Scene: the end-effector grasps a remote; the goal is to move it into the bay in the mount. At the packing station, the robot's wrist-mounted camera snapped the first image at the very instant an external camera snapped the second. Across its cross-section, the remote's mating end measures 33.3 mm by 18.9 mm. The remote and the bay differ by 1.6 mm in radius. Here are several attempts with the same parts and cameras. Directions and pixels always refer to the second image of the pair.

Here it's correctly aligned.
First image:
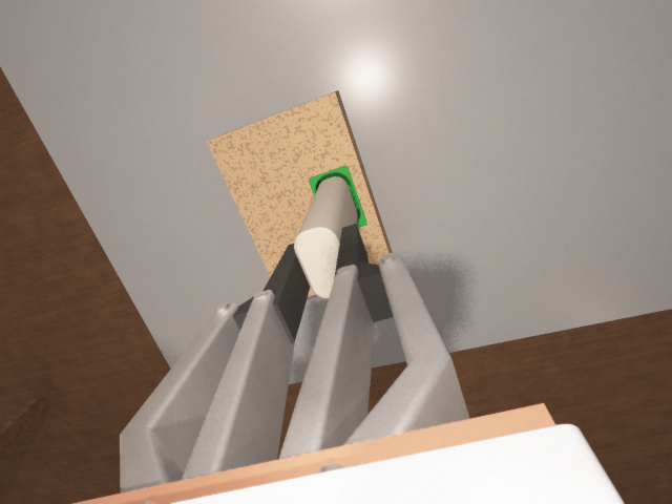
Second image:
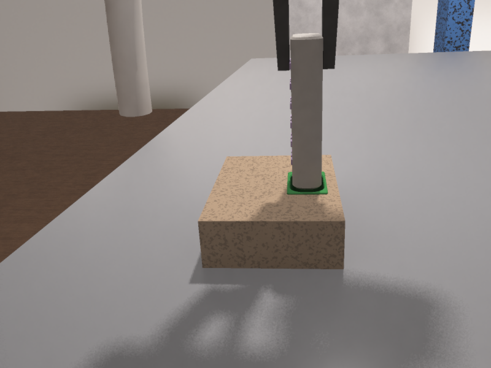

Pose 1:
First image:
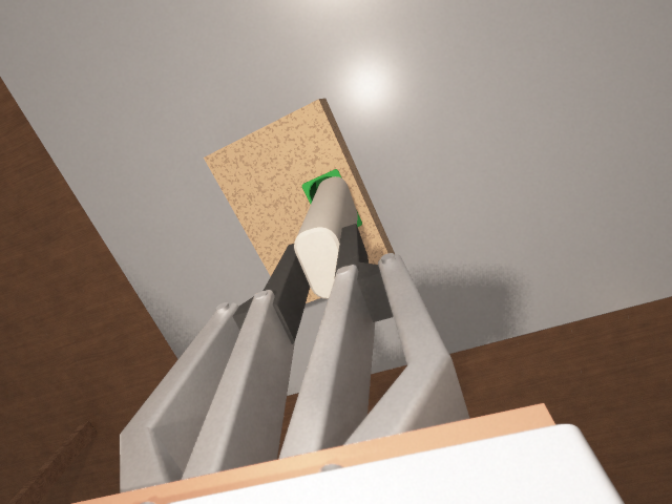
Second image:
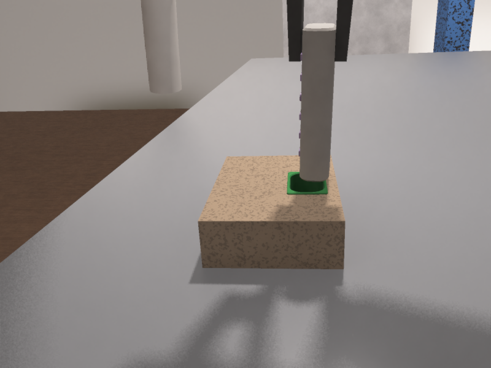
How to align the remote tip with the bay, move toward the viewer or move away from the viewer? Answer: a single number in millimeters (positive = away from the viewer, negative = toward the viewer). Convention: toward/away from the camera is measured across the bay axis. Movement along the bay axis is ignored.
-1.4
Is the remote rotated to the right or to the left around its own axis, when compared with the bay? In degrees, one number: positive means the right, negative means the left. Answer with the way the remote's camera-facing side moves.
-5
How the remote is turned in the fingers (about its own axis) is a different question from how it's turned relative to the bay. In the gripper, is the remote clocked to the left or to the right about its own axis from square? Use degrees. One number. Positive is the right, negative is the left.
0
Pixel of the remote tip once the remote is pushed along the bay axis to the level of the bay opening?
(314, 180)

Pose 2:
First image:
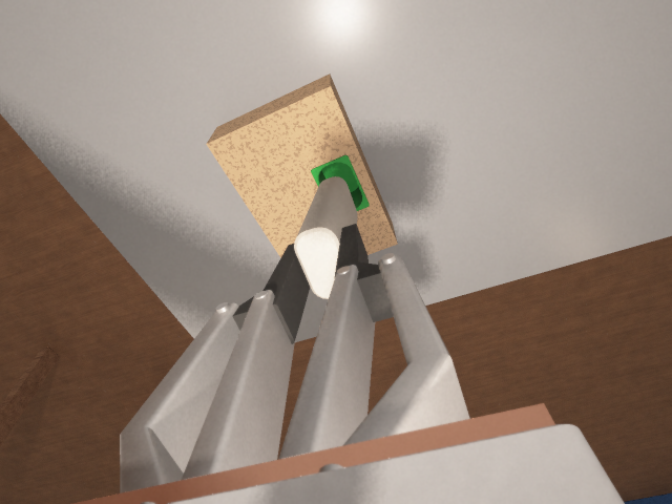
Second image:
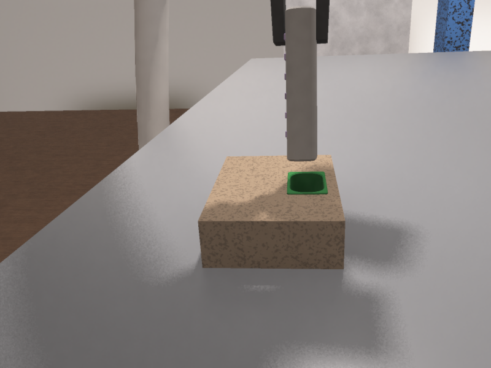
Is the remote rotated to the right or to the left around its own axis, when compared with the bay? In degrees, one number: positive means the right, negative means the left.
-4
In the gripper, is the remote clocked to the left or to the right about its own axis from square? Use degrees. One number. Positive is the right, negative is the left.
0
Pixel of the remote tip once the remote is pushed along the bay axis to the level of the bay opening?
(302, 181)

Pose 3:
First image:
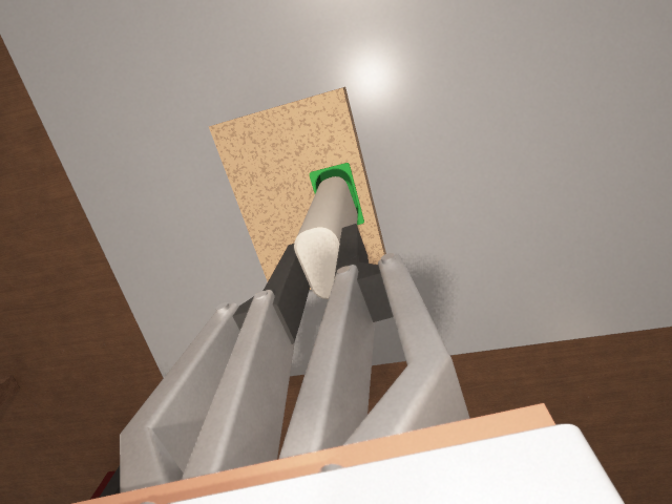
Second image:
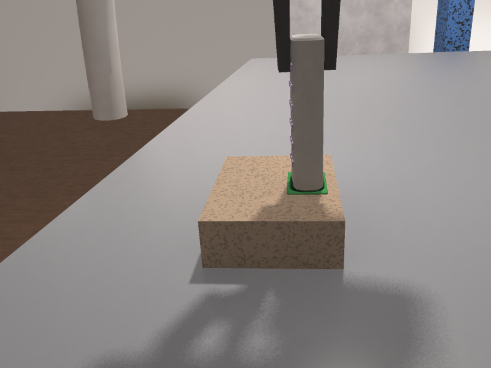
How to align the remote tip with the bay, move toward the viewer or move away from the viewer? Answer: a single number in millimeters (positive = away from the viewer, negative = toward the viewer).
2.4
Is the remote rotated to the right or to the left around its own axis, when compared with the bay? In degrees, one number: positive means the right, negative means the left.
5
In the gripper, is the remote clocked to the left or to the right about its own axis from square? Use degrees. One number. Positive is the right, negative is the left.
0
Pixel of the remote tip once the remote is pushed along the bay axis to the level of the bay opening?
(306, 182)
